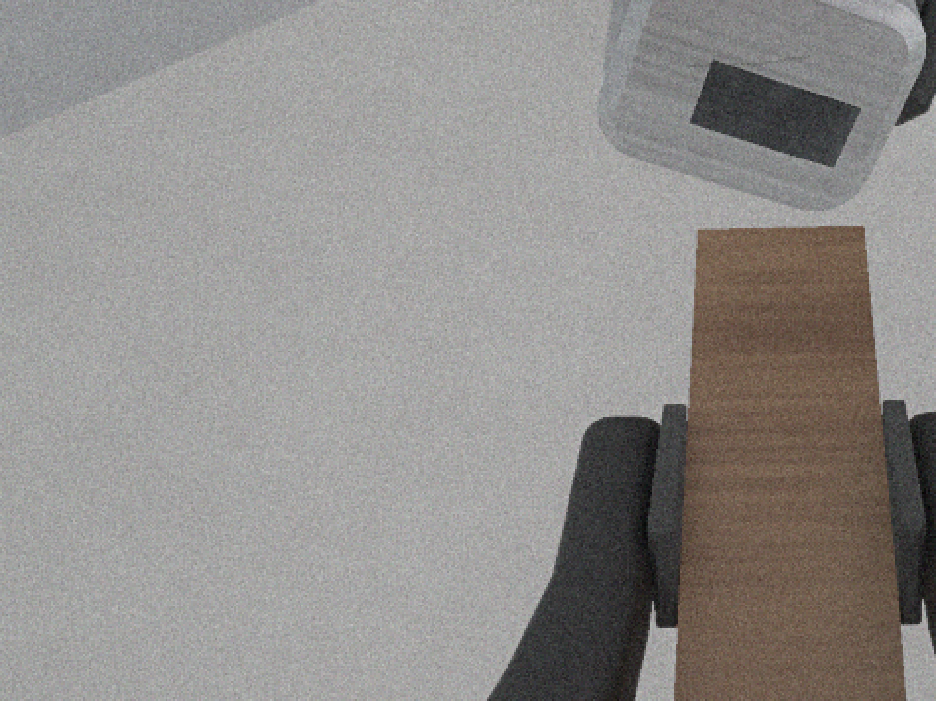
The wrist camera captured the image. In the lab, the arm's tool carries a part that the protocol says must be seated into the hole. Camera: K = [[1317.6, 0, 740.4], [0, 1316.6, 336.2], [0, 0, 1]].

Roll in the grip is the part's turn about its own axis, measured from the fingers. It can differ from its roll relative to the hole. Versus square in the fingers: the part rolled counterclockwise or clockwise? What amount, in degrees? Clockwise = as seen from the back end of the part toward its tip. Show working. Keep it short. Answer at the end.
Across its tip, its midline runs from (698, 253) to (863, 250)
Square in the fingers, that would run from (698, 253) to (863, 250)
So it's rolled about 0°
So: 0°
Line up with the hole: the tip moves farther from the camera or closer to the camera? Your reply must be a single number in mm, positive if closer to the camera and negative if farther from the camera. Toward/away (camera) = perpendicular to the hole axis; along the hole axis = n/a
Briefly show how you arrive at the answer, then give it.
Tip at (781, 251), hole at (775, 115)
Gap along the axis ≈ 28.8 mm
Pushed straight in, it lands at (768, 103)
Its miss has a component of 12.8 px closer to the camera
Scale that way ≈ 8.36 px/mm
Offset = 12.8 / 8.36 = 1.5 mm
So: -1.5
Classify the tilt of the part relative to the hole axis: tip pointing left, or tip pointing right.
right
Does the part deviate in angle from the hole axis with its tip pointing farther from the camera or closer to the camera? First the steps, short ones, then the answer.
If it were straight, the part would be seen about 34° from end-on
It's seen about 41° from end-on
Its back end leans 41 - 34 = 7° farther from the camera, so its tip points closer to the camera
So: closer
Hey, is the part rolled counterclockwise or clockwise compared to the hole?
counterclockwise
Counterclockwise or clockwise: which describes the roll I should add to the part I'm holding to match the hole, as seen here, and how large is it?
Clockwise, 22°.
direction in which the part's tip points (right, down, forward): [0.01, -0.70, 0.71]
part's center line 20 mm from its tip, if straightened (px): (792, 394)
